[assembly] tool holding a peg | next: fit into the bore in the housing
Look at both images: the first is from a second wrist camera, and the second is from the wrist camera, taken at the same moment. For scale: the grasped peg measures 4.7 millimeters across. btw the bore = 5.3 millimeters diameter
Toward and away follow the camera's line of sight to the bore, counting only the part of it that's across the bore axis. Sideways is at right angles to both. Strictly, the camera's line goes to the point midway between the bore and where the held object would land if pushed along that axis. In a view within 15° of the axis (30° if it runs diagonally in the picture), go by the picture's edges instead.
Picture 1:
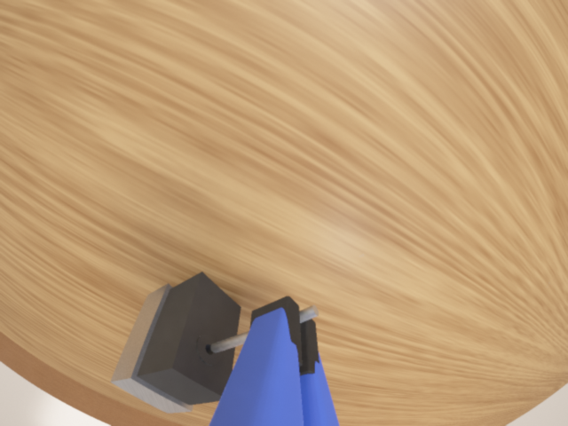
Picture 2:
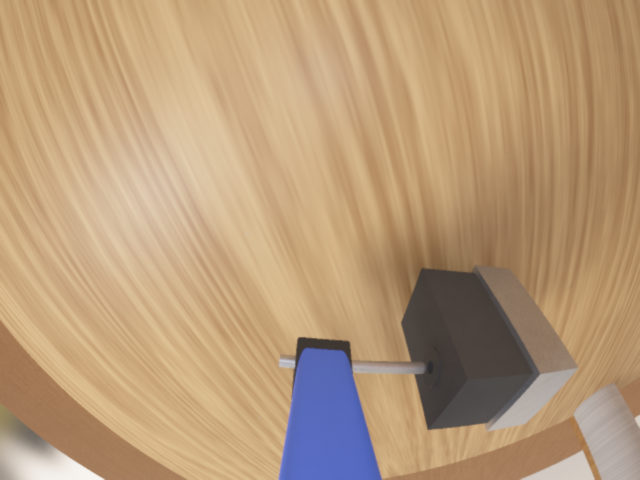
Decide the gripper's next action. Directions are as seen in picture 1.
It's lined up and straight, so slide it straight in.
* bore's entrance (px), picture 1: x=209, y=349
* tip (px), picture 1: x=212, y=348
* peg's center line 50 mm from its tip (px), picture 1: x=305, y=314
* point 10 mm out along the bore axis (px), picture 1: x=224, y=344
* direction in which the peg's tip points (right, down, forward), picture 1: [-0.83, 0.48, 0.28]
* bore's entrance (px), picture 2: x=430, y=367
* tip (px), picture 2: x=426, y=367
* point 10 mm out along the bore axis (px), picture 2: x=406, y=367
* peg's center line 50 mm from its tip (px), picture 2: x=292, y=361
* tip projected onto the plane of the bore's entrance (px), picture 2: x=430, y=367
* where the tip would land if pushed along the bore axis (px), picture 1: x=209, y=349
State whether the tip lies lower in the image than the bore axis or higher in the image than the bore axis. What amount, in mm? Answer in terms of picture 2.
lower, 0.1 mm
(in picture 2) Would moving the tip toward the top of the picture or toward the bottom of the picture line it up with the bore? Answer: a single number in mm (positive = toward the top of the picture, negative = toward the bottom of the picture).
0.1
